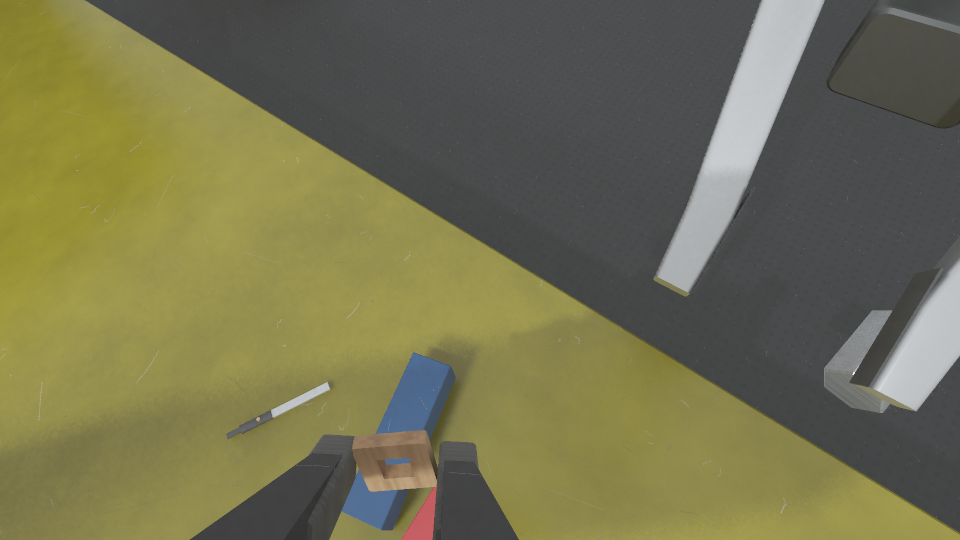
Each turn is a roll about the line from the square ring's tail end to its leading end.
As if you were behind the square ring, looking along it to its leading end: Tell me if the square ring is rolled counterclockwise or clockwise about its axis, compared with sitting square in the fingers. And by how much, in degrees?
Counterclockwise, 13 deg

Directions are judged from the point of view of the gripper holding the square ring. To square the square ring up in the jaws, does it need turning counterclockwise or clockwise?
Clockwise

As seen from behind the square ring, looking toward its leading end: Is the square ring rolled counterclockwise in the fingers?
Yes

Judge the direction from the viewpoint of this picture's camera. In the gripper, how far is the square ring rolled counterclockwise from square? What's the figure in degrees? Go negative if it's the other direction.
13
